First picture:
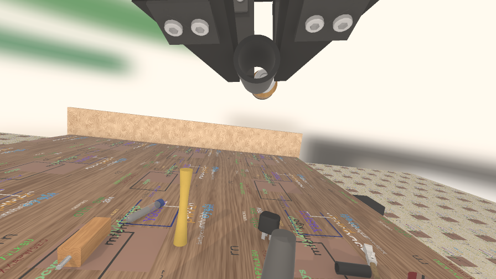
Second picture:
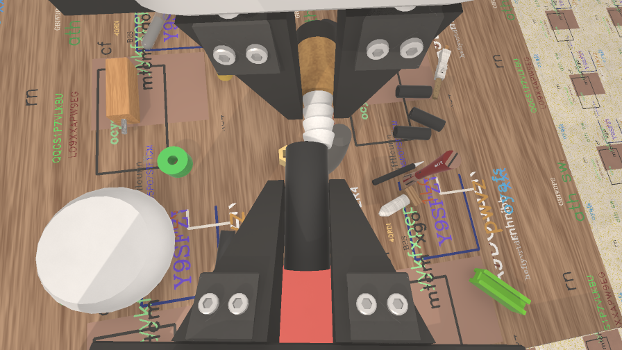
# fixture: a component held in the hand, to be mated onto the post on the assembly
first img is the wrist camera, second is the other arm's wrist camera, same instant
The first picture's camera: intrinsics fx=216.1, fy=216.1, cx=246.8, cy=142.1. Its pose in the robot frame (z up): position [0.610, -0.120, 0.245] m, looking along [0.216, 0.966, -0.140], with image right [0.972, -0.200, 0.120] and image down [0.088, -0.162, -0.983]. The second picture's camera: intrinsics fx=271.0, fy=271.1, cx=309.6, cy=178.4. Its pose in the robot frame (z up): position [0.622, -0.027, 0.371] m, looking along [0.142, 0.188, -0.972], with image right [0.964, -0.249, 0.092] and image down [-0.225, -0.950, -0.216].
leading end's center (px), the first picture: (256, 78)
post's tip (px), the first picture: (265, 78)
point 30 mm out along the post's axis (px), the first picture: (268, 68)
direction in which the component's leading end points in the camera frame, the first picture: [0.05, -0.14, 0.99]
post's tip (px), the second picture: (318, 147)
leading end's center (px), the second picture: (306, 148)
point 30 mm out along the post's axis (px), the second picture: (320, 221)
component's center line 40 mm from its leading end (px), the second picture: (307, 248)
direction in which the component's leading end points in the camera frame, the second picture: [0.00, -0.98, 0.21]
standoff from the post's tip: 0 mm
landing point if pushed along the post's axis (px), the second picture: (306, 147)
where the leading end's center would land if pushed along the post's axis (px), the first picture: (256, 79)
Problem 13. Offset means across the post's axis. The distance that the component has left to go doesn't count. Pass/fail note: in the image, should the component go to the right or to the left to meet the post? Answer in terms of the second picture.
To the right
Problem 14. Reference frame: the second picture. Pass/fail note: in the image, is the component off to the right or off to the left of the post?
Off to the left
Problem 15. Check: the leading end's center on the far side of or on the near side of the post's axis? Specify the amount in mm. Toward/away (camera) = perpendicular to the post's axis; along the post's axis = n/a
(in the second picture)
0 mm
